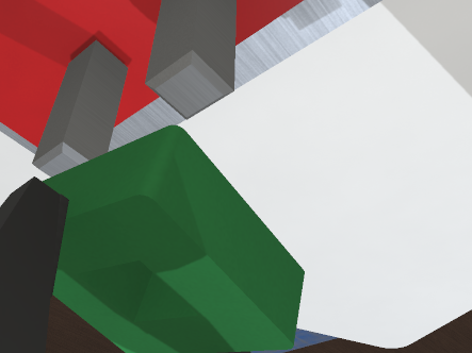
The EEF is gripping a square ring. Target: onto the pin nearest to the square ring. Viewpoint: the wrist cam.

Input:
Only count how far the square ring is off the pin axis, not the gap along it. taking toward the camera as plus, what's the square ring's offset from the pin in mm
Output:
-3 mm
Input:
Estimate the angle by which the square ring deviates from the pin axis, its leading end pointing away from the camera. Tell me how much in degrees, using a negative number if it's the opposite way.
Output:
+1
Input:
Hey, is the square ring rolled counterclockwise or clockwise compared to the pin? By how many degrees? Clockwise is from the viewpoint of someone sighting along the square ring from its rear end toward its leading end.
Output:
Clockwise, 3°
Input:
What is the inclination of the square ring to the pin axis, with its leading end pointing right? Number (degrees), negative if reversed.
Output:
+12
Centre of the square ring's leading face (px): (162, 228)
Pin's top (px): (188, 92)
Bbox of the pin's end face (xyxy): [154, 64, 223, 117]
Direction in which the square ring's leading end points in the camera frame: [0.32, -0.70, 0.64]
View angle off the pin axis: 40°
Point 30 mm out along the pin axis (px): (178, 180)
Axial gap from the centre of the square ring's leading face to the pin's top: 41 mm
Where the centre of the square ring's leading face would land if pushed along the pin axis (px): (179, 99)
